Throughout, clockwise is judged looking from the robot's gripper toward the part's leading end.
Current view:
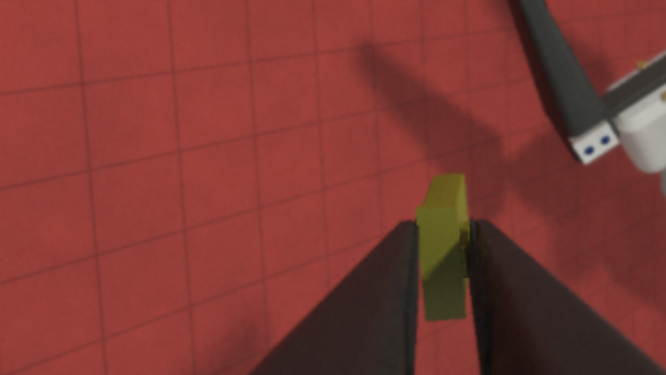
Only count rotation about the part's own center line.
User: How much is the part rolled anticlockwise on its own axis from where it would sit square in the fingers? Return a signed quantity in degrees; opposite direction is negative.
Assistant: 5
